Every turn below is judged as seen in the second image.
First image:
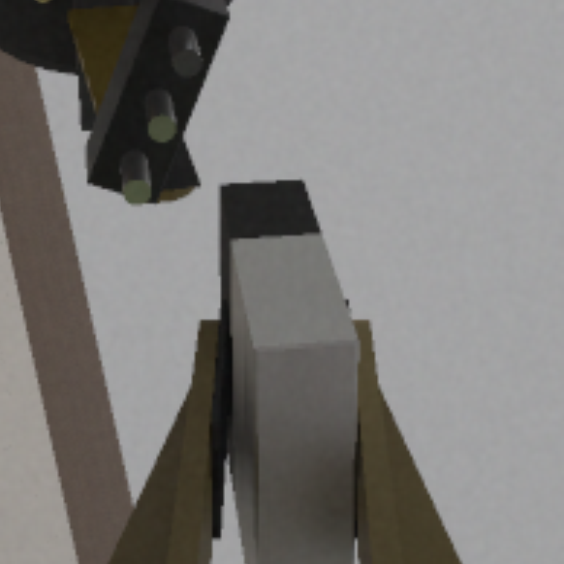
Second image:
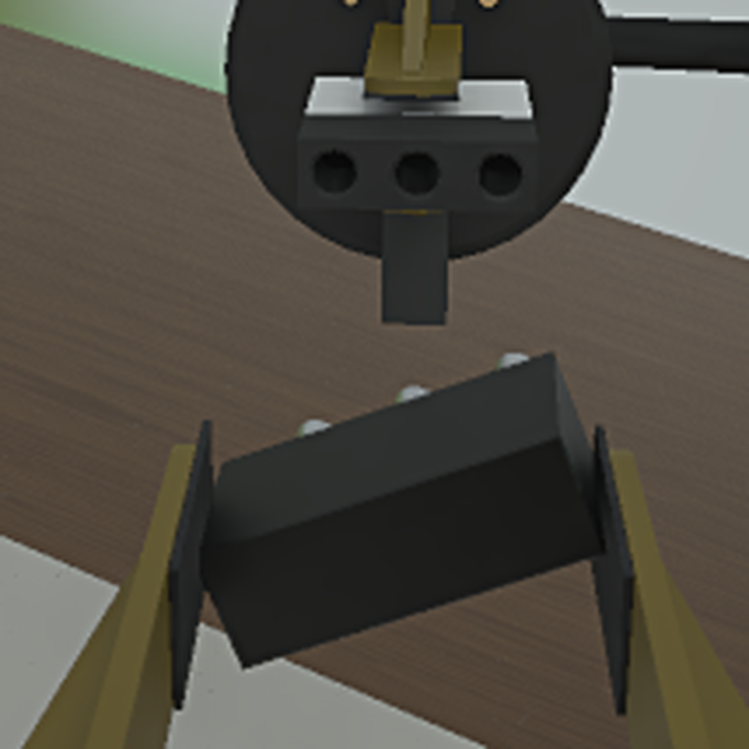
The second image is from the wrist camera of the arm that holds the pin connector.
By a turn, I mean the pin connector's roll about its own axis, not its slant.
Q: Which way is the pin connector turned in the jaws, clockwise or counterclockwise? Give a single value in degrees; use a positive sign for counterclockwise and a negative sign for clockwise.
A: 22
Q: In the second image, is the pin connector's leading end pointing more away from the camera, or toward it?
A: away
